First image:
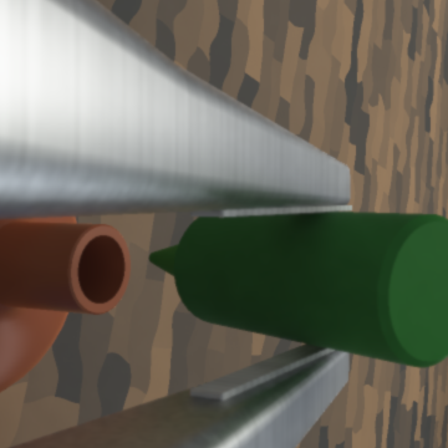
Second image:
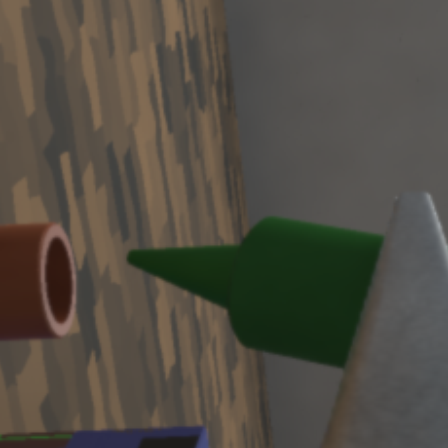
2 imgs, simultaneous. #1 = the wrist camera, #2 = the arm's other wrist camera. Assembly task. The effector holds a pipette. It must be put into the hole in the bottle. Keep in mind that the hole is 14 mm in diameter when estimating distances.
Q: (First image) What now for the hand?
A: Tilt the pipette's rear end 2.3 deg toward the top of the picture and 21.5 deg further from the camera, pivoting on its leading end. Move the pipette 2.9 mm toward the bottom of the picture and 1.3 mm nearer to the camera. Then push it straight in.
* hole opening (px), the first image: (102, 269)
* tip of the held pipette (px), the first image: (154, 257)
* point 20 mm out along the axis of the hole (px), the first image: (184, 274)
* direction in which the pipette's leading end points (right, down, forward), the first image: [-0.69, -0.02, 0.73]
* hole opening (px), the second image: (59, 280)
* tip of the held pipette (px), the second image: (131, 257)
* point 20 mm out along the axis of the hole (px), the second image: (184, 274)
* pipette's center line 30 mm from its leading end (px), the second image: (302, 290)
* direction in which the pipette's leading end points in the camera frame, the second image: [-0.93, -0.18, 0.33]
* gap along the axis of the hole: 11.7 mm
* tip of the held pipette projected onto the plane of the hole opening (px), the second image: (57, 260)
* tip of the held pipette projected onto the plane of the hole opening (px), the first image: (107, 255)
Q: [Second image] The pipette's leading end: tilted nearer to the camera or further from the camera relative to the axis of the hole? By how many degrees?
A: further, 18.1 deg
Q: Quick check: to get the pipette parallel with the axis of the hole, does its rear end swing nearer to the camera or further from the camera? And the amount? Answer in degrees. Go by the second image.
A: further, 18.1 deg
